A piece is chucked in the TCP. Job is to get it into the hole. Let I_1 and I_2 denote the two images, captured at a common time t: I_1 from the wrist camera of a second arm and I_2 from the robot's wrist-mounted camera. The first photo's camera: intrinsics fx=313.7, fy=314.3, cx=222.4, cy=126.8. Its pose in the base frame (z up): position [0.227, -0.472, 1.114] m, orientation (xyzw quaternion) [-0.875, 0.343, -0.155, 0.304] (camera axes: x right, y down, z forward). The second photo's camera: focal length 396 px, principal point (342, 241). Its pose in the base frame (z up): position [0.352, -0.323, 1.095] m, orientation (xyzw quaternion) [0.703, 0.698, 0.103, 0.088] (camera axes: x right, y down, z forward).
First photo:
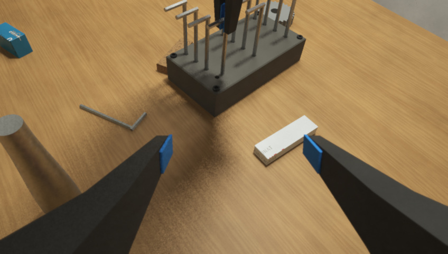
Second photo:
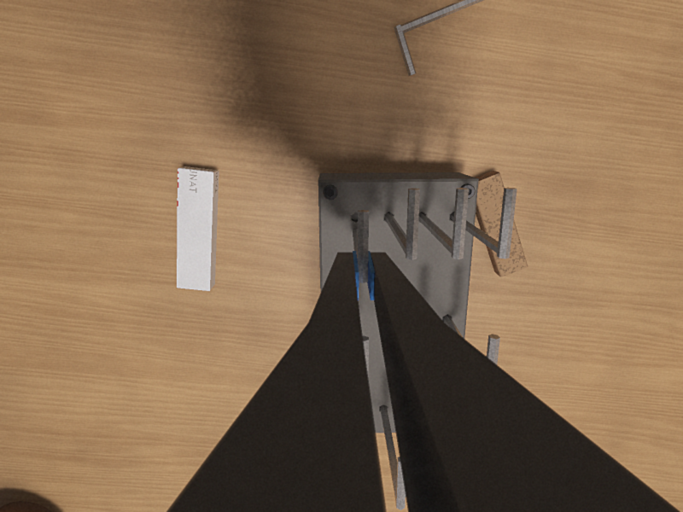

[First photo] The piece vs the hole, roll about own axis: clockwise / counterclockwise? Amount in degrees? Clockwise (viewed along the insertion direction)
Unclear from this view: probably between 8° clockwise and 21° counterclockwise. I'd look again from closer, or from another side.
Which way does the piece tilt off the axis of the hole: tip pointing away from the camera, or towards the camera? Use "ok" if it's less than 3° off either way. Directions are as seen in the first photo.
ok
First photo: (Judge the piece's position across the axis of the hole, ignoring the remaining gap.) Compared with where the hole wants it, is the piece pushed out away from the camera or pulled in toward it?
Pushed out
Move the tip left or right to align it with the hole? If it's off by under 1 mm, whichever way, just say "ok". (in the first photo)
left
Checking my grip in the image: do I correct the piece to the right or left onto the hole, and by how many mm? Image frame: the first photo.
Left, 4.6 mm
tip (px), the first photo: (222, 73)
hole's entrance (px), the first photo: (217, 76)
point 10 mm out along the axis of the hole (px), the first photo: (217, 68)
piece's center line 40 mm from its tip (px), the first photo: (225, 38)
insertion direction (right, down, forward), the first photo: [-0.06, 0.64, 0.77]
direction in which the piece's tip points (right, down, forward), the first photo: [-0.07, 0.62, 0.78]
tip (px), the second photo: (356, 232)
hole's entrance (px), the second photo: (355, 217)
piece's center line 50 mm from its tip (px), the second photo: (361, 265)
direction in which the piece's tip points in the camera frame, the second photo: [0.00, -0.25, 0.97]
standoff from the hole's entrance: 0.2 mm
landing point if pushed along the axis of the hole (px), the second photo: (356, 232)
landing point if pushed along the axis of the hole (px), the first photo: (222, 73)
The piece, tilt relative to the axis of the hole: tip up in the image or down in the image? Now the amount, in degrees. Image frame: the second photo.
down, 1°
